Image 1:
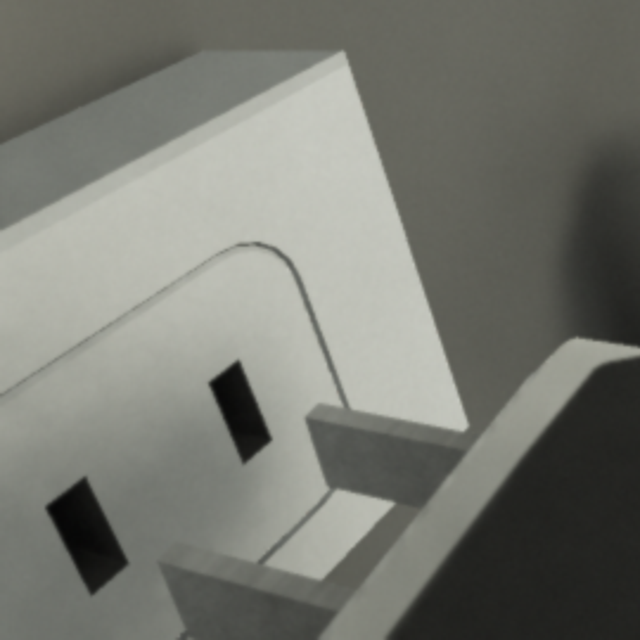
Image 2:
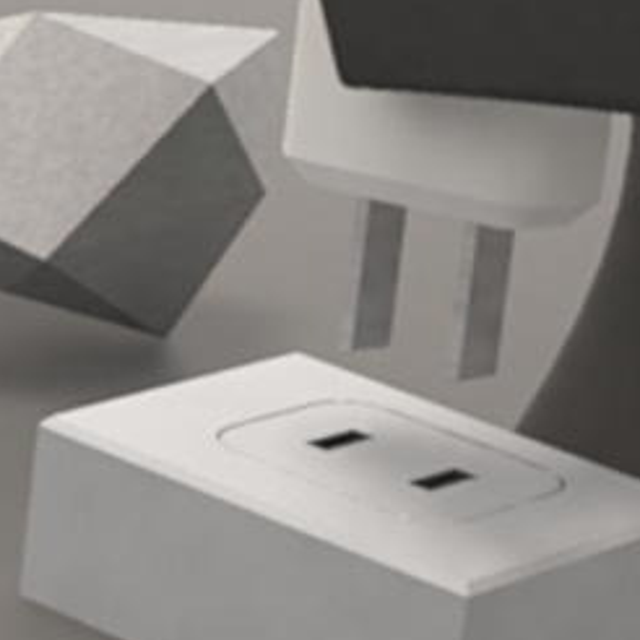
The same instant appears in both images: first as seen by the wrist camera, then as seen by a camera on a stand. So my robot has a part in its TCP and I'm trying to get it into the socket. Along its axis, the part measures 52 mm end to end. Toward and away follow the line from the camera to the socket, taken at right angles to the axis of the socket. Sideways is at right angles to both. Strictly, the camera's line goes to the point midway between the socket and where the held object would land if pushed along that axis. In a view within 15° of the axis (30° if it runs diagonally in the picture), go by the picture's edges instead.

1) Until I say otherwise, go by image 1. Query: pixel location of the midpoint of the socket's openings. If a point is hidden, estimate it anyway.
(169, 470)
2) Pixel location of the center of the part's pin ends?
(253, 510)
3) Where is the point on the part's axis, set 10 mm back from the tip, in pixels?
(377, 541)
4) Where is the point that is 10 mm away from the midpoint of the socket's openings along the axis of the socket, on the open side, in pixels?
(267, 495)
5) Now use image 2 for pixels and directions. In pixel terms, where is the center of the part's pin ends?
(416, 364)
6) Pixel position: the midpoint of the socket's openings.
(390, 459)
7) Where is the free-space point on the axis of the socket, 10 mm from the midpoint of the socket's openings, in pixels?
(404, 361)
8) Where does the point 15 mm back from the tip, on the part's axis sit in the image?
(436, 209)
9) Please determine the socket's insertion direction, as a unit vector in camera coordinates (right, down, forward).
[-0.12, 0.92, 0.37]
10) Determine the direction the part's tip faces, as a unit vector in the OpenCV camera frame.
[-0.11, 0.96, 0.25]
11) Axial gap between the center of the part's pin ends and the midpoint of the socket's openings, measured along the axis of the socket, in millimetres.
10.1 mm
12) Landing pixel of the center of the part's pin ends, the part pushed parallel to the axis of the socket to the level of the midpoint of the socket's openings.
(402, 463)
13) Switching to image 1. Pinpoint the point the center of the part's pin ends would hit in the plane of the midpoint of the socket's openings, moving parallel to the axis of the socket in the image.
(153, 484)
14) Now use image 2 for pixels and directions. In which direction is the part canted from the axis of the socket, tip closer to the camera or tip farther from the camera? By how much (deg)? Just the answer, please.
7° closer
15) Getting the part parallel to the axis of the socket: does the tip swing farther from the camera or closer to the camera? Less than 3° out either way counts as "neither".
Farther
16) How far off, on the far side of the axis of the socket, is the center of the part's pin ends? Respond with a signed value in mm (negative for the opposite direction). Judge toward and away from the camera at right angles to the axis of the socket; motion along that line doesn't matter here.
-0.7
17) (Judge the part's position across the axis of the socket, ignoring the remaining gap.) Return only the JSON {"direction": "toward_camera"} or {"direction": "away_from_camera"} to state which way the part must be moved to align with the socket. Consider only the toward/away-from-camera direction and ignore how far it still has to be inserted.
{"direction": "away_from_camera"}
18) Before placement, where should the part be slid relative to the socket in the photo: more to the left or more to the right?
It should be slid more to the left.
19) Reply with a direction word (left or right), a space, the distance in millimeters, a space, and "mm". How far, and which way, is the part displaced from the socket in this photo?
right 1.1 mm
